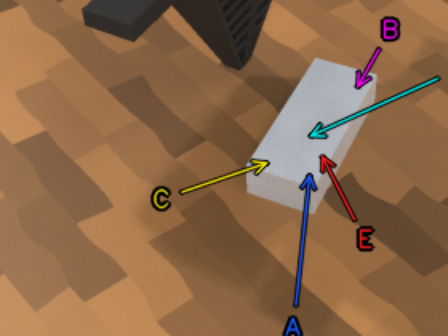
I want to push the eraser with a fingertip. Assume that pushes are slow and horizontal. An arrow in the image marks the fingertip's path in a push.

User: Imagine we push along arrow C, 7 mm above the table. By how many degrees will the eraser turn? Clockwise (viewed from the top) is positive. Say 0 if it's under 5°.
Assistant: -12
